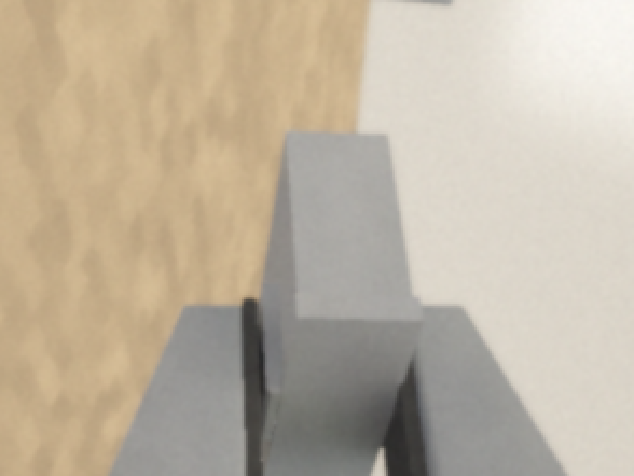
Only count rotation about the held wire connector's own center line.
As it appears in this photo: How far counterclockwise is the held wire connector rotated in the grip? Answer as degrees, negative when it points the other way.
-3.6
